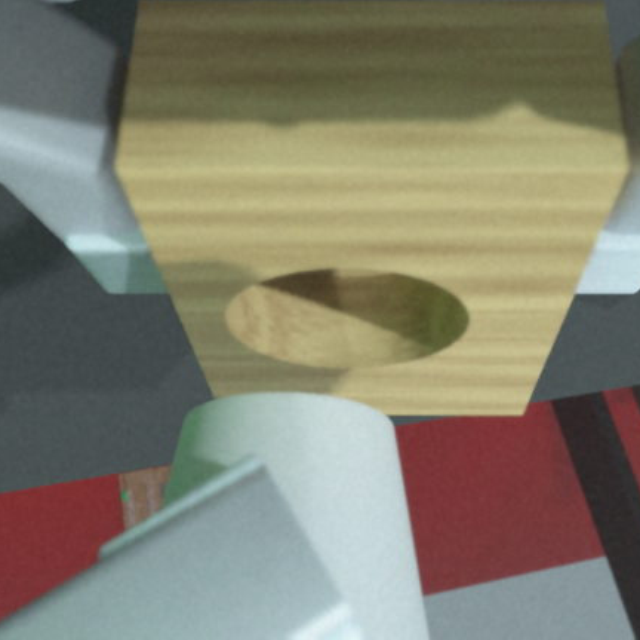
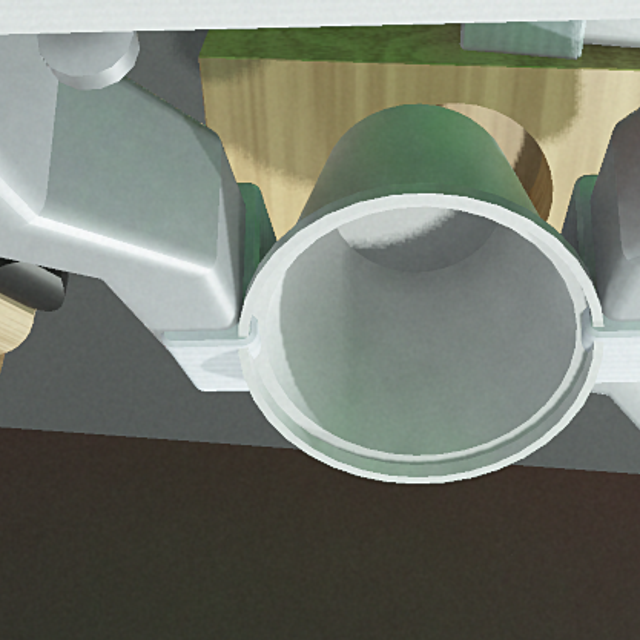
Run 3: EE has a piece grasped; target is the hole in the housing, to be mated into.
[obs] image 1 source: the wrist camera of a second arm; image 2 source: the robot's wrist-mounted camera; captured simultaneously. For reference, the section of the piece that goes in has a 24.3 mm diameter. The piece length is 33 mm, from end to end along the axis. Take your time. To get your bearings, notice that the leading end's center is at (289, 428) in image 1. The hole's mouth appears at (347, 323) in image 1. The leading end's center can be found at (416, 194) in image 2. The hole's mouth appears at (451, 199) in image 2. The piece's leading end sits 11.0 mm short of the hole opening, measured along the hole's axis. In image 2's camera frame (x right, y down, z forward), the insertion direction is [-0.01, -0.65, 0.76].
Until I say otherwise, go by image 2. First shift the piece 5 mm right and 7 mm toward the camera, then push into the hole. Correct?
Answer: Not yet. That move goes the wrong way. Move the piece 5 mm right and 7 mm away from the camera. Then slide it straight in.
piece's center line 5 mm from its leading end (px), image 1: (287, 471)
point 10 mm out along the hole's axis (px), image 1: (346, 405)
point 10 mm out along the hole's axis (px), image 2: (454, 237)
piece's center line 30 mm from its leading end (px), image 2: (420, 336)
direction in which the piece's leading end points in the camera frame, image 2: [-0.01, -0.64, 0.77]
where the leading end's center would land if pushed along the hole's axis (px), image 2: (415, 154)
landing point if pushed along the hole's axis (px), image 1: (292, 341)
